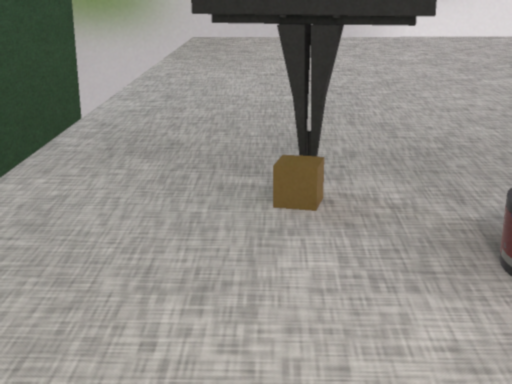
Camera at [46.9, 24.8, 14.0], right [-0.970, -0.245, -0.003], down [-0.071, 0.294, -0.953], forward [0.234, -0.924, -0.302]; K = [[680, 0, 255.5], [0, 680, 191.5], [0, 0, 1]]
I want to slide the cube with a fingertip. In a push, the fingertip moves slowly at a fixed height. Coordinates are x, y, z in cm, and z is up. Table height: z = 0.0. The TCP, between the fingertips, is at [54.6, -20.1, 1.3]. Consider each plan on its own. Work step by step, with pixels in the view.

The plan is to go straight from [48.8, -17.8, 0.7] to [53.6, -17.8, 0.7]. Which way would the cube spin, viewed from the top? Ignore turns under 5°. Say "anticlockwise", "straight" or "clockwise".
Center of mass: [299, 182]
Path: [390, 192] to [316, 187]
Looking along the push, its line passes 1.3 cm right of the center of mass.
Pushing on the right turns it counterclockwise.
Answer: anticlockwise

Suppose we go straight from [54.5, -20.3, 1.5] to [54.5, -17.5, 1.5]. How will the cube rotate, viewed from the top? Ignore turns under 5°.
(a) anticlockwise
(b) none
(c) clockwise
Center of mass: [299, 182]
Path: [309, 165] to [301, 176]
The line of the push goes through the center of mass.
That leaves almost no lever to turn it.
Answer: b

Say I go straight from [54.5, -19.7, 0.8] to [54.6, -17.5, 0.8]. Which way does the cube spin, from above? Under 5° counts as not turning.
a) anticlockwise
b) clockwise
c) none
Center of mass: [299, 182]
Path: [307, 177] to [301, 187]
The line of the push goes through the center of mass.
That leaves almost no lever to turn it.
Answer: c

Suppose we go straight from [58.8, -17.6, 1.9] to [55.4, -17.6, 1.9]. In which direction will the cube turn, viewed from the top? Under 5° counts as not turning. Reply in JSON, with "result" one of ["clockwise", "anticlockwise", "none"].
Center of mass: [299, 182]
Path: [238, 165] to [288, 169]
Looking along the push, its line passes 1.0 cm left of the center of mass.
Pushing on the left turns it clockwise.
Answer: {"result": "clockwise"}

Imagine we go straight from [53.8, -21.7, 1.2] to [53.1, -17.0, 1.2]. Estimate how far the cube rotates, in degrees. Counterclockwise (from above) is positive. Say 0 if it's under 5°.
Center of mass: [299, 182]
Path: [322, 164] to [321, 184]
Looking along the push, its line passes 1.4 cm left of the center of mass.
Pushing on the left turns it clockwise.
Answer: -26
